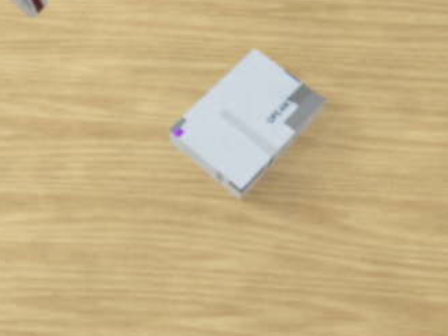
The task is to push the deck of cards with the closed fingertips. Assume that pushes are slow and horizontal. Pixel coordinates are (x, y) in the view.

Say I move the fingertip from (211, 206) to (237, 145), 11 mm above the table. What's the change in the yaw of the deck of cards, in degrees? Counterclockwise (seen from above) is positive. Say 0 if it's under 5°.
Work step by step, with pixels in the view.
In the view, it goes mostly up.
The center of mass is at (247, 120).
The push's line passes through the center of mass.
Pushing up, through the center of mass, slides it with almost no turn.
Answer: 0
